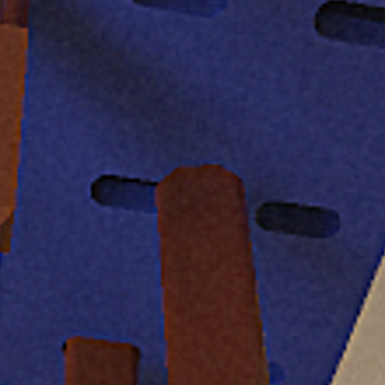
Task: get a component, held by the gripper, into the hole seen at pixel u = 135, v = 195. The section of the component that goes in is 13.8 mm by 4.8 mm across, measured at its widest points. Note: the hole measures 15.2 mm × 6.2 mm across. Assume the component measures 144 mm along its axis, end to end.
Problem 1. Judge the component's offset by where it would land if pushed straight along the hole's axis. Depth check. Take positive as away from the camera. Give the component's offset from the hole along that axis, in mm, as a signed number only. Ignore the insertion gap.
-9
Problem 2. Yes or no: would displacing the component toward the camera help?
No
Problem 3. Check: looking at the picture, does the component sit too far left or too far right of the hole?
Too far right
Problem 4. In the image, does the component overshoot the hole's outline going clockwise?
No.
